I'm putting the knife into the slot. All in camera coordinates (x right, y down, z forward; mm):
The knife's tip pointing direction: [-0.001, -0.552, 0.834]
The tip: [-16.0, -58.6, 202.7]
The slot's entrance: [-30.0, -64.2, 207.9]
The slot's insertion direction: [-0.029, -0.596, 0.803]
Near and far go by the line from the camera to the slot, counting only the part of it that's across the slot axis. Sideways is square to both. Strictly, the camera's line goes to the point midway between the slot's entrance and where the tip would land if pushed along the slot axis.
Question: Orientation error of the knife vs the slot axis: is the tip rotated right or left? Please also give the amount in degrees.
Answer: 2.3° right

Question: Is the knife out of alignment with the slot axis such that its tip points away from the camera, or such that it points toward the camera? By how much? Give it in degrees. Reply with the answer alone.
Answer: 2.7° away

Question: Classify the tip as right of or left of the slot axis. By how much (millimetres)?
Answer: 13.8 mm right
